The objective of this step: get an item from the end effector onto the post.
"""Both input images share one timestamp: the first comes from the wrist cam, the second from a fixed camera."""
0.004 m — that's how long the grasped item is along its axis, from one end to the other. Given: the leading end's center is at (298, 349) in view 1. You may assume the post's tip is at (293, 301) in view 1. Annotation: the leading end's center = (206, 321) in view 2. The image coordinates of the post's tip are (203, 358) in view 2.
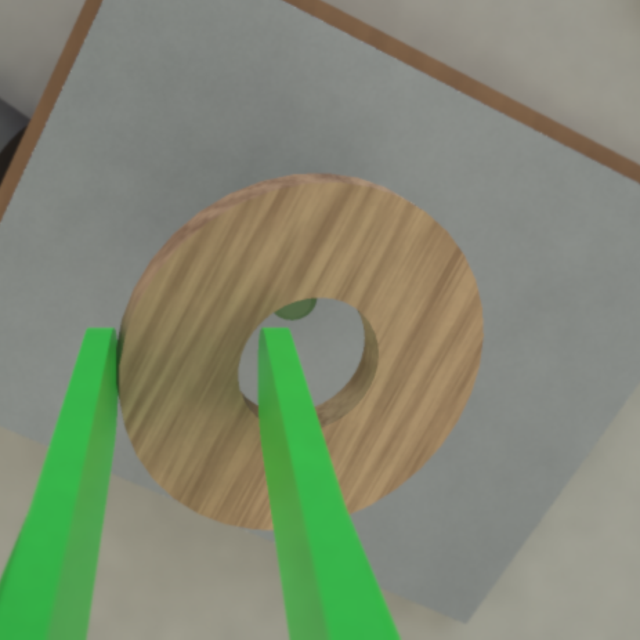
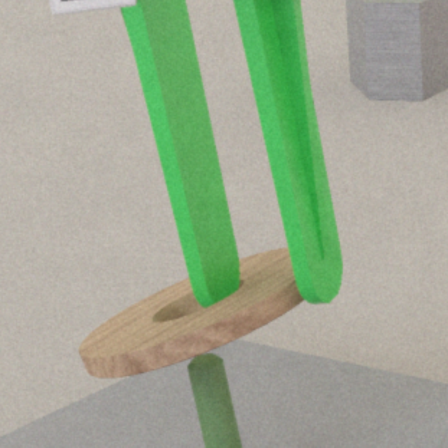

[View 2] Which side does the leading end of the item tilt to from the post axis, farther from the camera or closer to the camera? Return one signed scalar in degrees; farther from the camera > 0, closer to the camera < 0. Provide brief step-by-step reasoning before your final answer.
If it were straight, the item would be seen about 72° from end-on
It's seen about 78° from end-on
Its rear end leans 78 - 72 = 6° farther from the camera, so its leading end points closer to the camera
Answer: -6
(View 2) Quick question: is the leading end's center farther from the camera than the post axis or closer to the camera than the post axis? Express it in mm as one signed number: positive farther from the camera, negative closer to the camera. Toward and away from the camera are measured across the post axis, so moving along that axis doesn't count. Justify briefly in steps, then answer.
View 2: leading end at (206, 321), post at (203, 358)
View 1: leading end at (298, 349), post at (293, 301)
Let g be the gap along the axis, d the offset away from view 2's camera, and s the offset to the right in view 2
s ≈ 2.0 mm
In view 2 it looks 6.5 mm out along the axis: 0.95 g + 0.33 d = 6.5
In view 1 it looks 6.0 mm out along the axis: 0.45 g + 0.87 d + 0.17 s = 6.0
Solving: g = 5.6 mm, d = 3.6 mm
Answer: +3.6
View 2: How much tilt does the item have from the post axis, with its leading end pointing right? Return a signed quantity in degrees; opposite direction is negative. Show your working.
Leading end at (206, 321)
10 mm back along its center line: (185, 271)
If it were straight, that would be at (195, 270)
The difference has a component of 9.6 px left
At about 5.45 px/mm, that's 9.6 / 5.45 = 1.8 mm
Its rear end leans asin(1.8 / 10) = 10° that way, so its leading end points right
Answer: +10
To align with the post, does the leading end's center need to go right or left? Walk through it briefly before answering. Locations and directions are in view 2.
Leading end at (206, 321), post at (203, 358)
Gap along the axis ≈ 5.7 mm
Pushed straight on, it lands at (213, 349)
Its miss has a component of 10.7 px right
Scale that way ≈ 5.44 px/mm
Offset = 10.7 / 5.44 = 2.0 mm
Answer: Left
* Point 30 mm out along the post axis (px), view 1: (335, 438)
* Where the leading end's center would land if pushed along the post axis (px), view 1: (292, 328)
